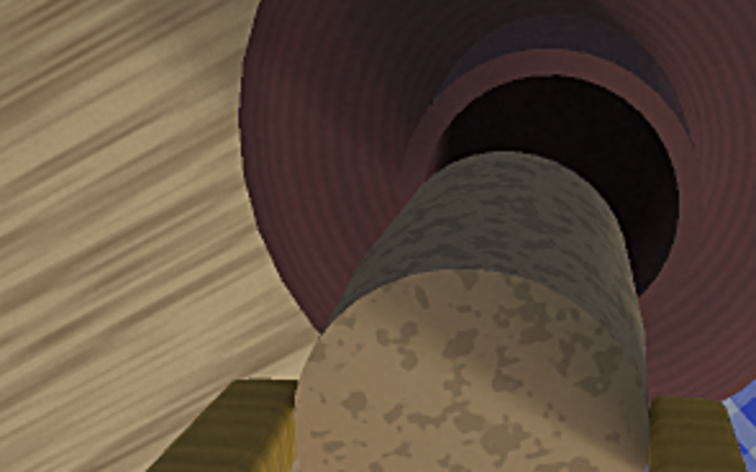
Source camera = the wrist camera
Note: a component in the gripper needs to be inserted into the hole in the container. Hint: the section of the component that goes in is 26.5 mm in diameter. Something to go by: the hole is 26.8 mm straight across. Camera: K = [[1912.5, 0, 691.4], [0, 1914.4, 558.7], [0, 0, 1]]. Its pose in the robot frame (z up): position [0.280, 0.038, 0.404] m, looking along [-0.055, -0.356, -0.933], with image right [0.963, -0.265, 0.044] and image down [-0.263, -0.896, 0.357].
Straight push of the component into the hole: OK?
Not yet. Swing the component's tail end 2° right and 8° toward the top of the picture, pivoting on its leading end. Shift the component 3.6 mm right and 2.4 mm toward the top of the picture. Then slide it straight in.

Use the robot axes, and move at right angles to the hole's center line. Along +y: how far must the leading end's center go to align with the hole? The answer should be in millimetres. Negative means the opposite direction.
1.3

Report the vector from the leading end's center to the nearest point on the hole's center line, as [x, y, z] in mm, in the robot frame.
[4.1, 1.3, 0.0]

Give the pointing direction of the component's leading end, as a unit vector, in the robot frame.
[0.08, 0.13, -0.99]

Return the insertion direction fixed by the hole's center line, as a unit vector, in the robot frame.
[0.00, 0.00, -1.00]

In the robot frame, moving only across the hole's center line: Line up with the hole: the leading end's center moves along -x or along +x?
+x
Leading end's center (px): [510, 266]
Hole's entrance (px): [551, 205]
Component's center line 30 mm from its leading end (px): [481, 396]
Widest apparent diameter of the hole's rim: 258 px
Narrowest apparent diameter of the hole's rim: 252 px
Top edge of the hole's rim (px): [548, 74]
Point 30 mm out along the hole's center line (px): [543, 267]
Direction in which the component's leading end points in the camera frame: [0.00, -0.49, 0.87]

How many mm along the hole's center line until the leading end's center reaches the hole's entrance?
Hard to tell from nearly end-on: probably 13 to 35 mm. A look from the side would settle it.
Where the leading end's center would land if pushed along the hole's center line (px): [517, 228]
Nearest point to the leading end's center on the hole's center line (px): [547, 241]
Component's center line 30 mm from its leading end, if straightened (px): [493, 345]
